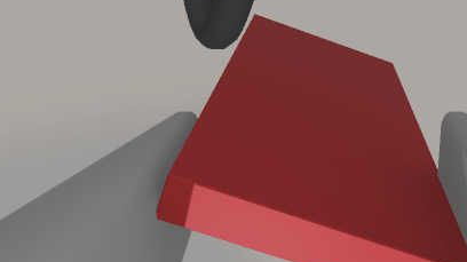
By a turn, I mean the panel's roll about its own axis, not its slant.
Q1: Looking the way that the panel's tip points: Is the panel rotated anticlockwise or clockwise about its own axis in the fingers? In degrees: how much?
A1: Clockwise, 20.3°
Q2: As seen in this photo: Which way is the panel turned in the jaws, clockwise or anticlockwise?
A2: Clockwise
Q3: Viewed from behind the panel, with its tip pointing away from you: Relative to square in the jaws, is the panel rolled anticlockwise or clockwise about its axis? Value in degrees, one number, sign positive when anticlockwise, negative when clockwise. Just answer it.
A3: -20.3
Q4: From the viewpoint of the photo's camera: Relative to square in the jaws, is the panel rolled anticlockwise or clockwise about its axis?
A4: Clockwise
